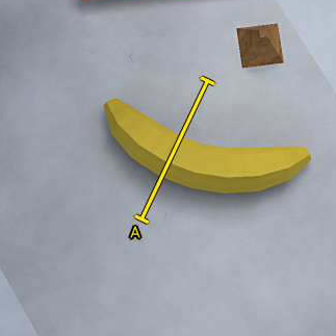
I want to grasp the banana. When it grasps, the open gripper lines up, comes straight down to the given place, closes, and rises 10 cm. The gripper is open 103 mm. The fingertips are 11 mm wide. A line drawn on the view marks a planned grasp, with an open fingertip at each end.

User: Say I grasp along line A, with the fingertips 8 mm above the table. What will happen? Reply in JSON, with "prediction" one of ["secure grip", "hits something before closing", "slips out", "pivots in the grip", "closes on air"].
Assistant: {"prediction": "secure grip"}
